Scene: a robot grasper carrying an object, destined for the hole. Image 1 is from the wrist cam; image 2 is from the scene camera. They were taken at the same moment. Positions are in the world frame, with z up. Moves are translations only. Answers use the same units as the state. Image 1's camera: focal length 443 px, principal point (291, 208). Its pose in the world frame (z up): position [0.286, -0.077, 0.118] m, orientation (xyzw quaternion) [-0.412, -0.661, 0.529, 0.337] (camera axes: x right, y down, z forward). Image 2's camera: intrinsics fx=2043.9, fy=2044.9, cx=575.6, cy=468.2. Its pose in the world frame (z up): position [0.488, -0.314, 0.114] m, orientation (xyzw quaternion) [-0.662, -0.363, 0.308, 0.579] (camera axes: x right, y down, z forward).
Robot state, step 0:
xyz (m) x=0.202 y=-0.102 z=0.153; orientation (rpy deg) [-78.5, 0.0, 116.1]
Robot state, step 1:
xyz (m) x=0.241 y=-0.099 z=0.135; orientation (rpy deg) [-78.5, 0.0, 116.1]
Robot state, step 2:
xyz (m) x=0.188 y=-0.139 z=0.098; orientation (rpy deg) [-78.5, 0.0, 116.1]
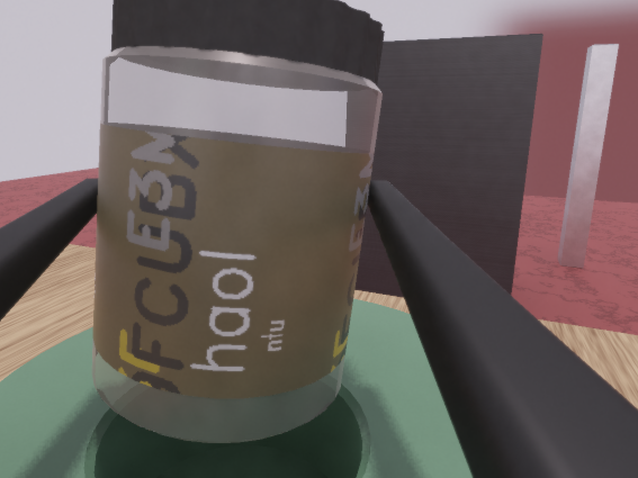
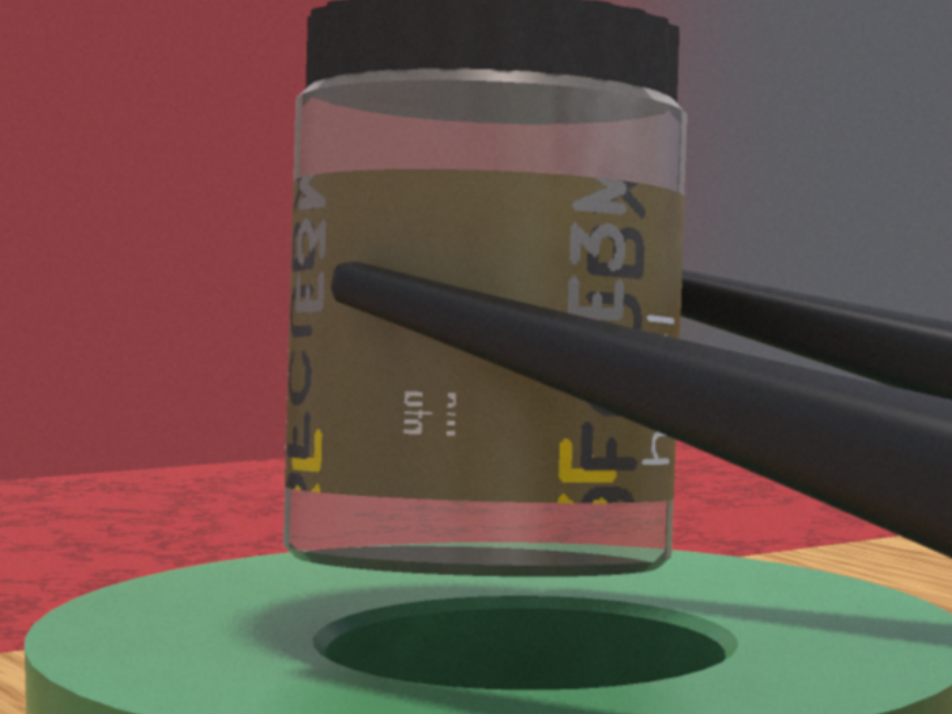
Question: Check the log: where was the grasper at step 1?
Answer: x=0.241 y=-0.099 z=0.135
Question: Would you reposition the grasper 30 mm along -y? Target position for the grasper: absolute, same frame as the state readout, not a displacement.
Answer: x=0.188 y=-0.169 z=0.098
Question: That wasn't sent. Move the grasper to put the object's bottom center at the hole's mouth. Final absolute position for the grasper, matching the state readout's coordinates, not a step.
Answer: x=0.193 y=-0.132 z=0.085
